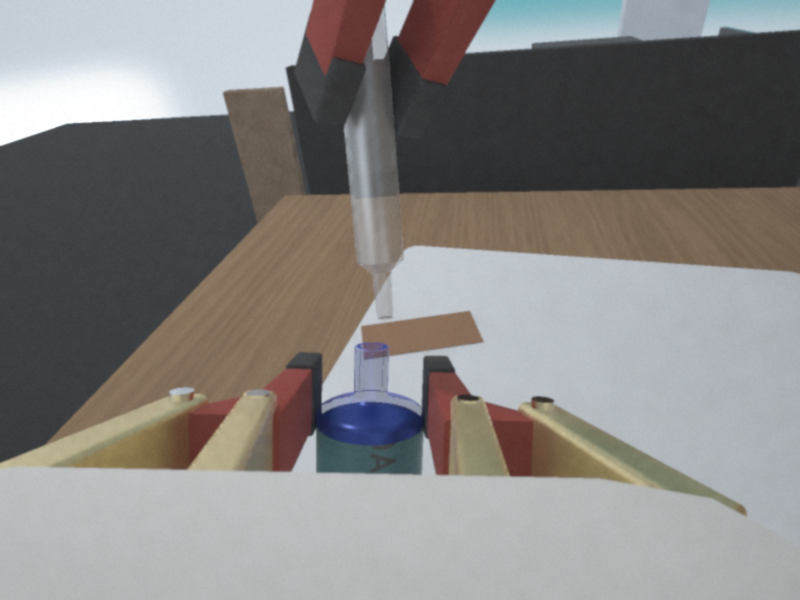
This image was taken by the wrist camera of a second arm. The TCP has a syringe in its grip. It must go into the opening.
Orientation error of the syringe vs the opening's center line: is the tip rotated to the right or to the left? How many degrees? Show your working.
Tip at (385, 318)
50 mm back along its center line: (369, 127)
If it were straight, that would be at (389, 129)
The difference has a component of 20.5 px to the left
At about 3.9 px/mm, that's 20.5 / 3.9 = 5.3 mm
Its back end leans asin(5.3 / 50) = 6° that way, so its tip points to the right
Answer: Right, 6 deg
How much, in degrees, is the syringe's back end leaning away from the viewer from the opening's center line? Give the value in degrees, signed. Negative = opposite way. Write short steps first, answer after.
Tip at (385, 318)
50 mm back along its center line: (369, 127)
If it were straight, that would be at (389, 129)
The difference has a component of 2.8 px toward the viewer
At about 0.85 px/mm, that's 2.8 / 0.85 = 3.3 mm
Its back end leans asin(3.3 / 50) = 4° that way, so its tip points away from the viewer
Answer: -4
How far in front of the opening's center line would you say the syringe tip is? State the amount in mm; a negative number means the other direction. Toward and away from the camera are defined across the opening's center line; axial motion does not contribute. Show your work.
Tip at (385, 318), opening at (371, 346)
Gap along the axis ≈ 8.4 mm
Pushed straight in, it lands at (384, 347)
Its miss has a component of 1.5 px toward the viewer
Scale that way ≈ 0.88 px/mm
Offset = 1.5 / 0.88 = 1.7 mm
Answer: 1.7
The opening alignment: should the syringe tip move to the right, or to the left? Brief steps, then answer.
Tip at (385, 318), opening at (371, 346)
Gap along the axis ≈ 8.4 mm
Pushed straight in, it lands at (384, 347)
Its miss has a component of 12.9 px to the right
Scale that way ≈ 3.57 px/mm
Offset = 12.9 / 3.57 = 3.6 mm
Answer: Left
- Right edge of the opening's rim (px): (383, 346)
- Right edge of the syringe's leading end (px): (393, 317)
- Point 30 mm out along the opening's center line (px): (373, 238)
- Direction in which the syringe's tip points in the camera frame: [0.08, 0.97, 0.21]
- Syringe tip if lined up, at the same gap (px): (372, 316)
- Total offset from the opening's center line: 4.0 mm
